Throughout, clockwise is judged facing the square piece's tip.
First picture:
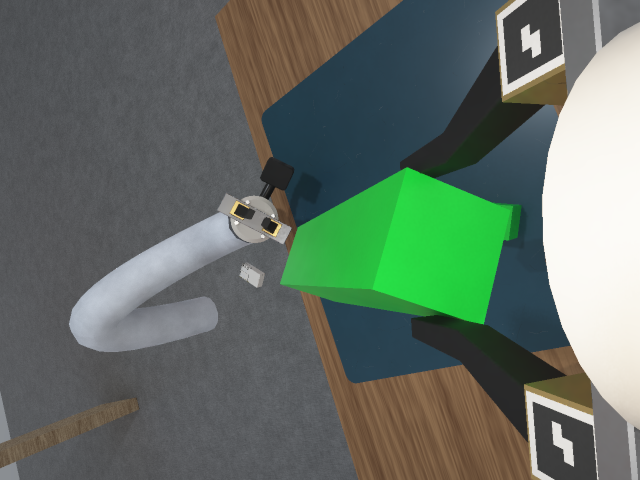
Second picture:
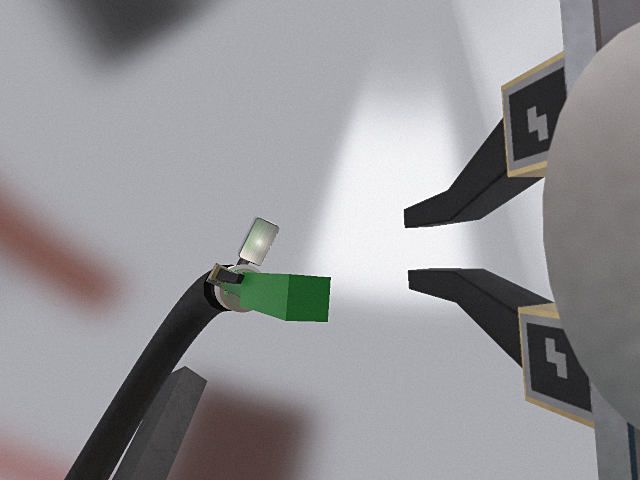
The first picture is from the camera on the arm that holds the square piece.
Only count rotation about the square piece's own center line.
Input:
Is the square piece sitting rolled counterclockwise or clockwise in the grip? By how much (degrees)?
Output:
22 degrees counterclockwise
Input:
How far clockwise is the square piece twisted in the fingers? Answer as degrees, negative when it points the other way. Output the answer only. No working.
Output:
-22
